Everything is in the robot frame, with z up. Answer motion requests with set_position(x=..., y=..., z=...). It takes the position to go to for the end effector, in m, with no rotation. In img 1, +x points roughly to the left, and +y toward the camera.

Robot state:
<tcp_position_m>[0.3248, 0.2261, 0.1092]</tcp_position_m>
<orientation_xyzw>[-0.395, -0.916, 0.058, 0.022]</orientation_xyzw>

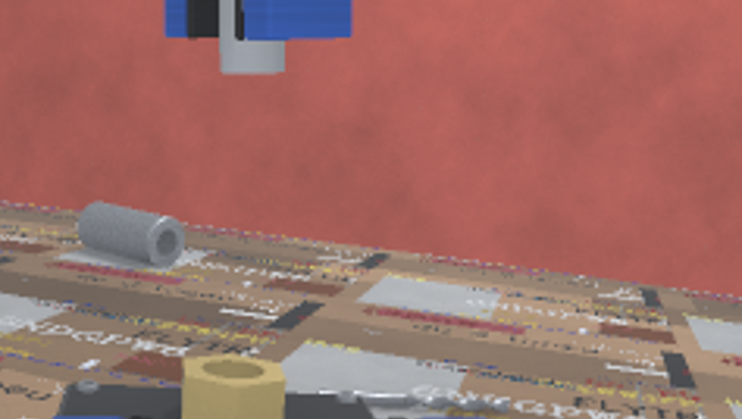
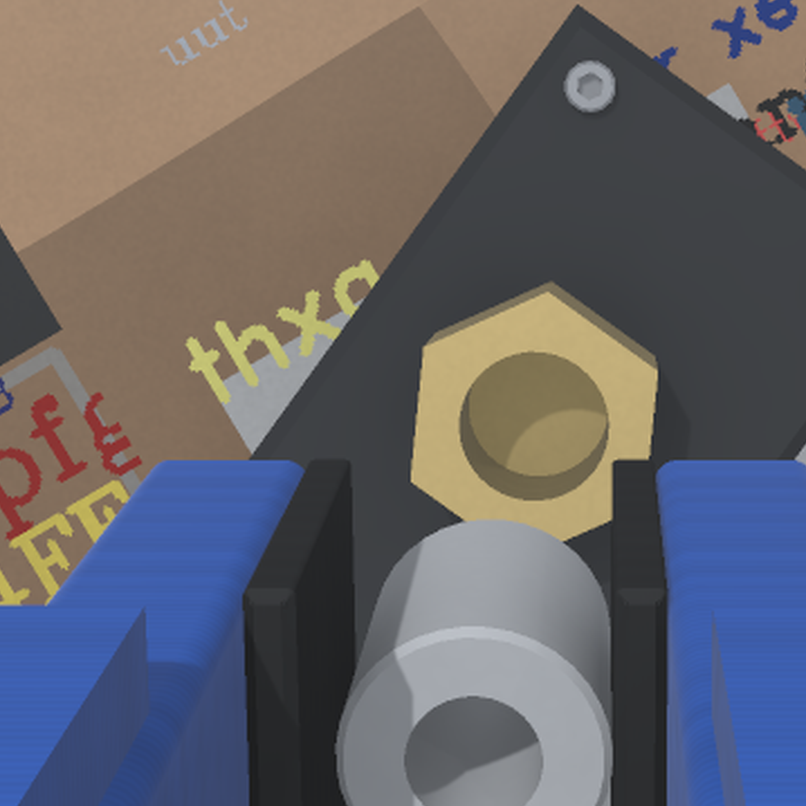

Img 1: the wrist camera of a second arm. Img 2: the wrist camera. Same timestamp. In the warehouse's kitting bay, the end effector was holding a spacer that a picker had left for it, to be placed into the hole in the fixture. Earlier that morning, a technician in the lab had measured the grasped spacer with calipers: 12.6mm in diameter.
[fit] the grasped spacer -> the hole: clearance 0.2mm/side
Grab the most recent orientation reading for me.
[-0.395, -0.916, 0.058, 0.022]
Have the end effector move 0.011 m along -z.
set_position(x=0.3248, y=0.2261, z=0.0982)
